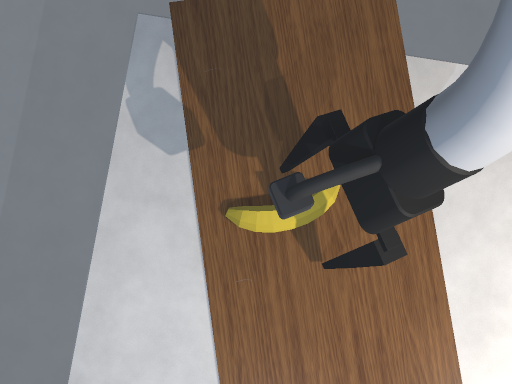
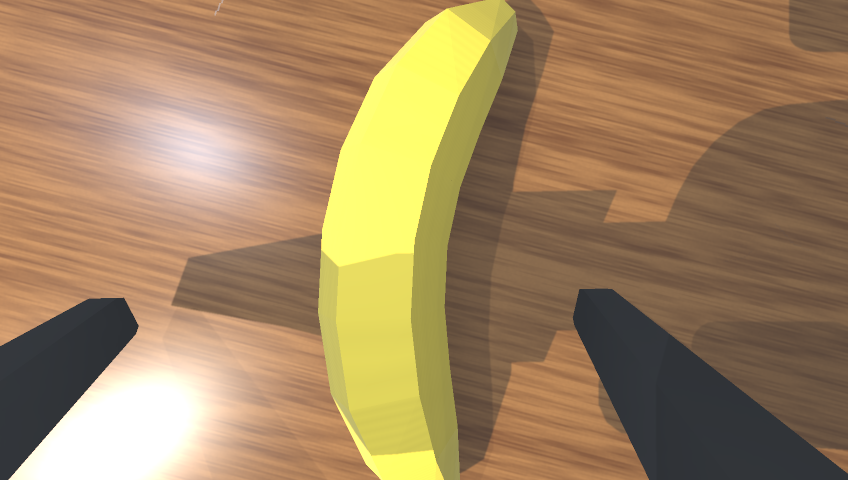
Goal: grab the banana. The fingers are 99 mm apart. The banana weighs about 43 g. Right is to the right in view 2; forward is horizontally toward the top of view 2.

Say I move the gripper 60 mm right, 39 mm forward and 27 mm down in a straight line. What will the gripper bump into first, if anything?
The table
